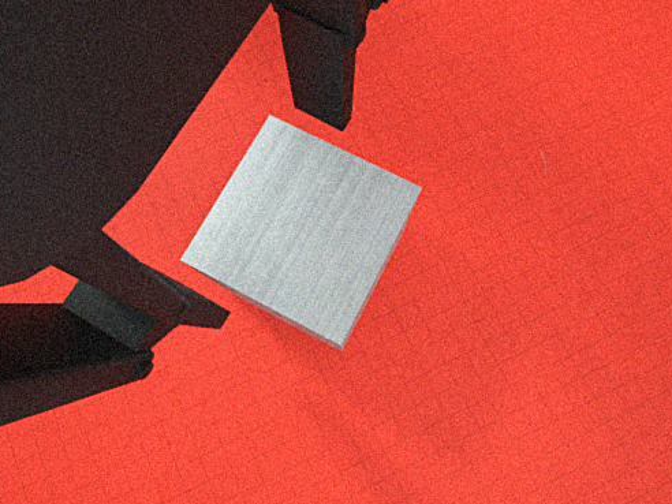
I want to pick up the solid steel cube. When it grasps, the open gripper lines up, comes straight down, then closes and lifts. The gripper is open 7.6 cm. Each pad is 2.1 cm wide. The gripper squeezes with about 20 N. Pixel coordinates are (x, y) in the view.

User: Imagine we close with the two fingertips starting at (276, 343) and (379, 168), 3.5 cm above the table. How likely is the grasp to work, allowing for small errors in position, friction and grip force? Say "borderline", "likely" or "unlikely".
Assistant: likely
